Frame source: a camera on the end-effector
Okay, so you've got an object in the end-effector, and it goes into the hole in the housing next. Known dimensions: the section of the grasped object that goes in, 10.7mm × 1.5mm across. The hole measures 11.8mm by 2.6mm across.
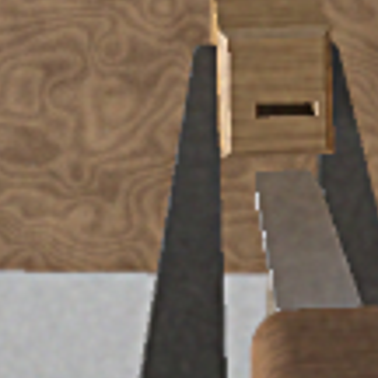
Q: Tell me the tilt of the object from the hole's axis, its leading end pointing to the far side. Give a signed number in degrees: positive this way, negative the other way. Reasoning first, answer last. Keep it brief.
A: If it were straight, the object would be seen about 22° from end-on
It's seen about 22° from end-on
Its back end leans 22 - 22 = 0°
Answer: 0
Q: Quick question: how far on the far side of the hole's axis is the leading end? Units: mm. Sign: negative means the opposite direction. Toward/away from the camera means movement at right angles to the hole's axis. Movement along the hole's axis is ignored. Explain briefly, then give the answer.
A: Leading end at (282, 172), hole at (286, 110)
Gap along the axis ≈ 28.9 mm
Pushed straight in, it lands at (268, 118)
Its miss has a component of 3.1 px to the far side
Scale that way ≈ 4.86 px/mm
Offset = 3.1 / 4.86 = 0.6 mm
Answer: 0.6
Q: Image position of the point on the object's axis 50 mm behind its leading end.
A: (325, 332)
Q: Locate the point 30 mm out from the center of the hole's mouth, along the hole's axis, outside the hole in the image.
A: (304, 164)
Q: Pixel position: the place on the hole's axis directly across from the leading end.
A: (304, 162)
